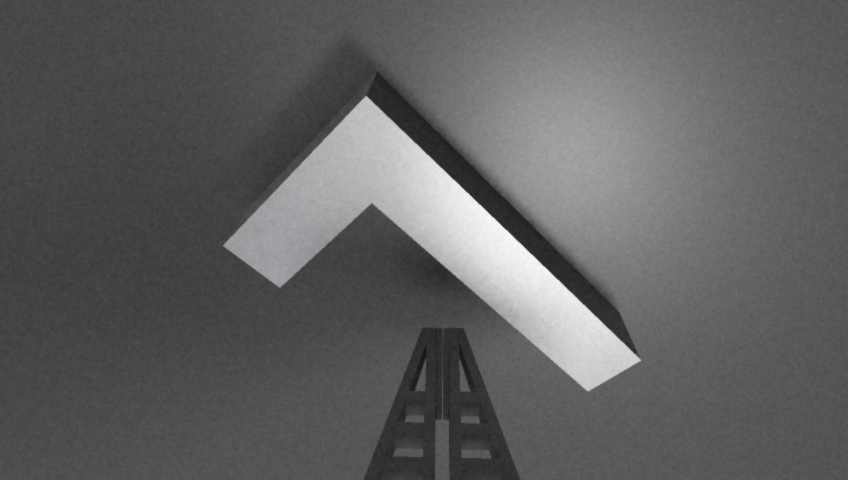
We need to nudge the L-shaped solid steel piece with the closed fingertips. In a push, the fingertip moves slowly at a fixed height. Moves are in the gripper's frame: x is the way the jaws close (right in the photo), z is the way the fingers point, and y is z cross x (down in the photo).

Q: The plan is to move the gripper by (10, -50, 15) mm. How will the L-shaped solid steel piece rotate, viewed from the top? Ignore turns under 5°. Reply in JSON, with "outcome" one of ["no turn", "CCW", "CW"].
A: {"outcome": "CCW"}
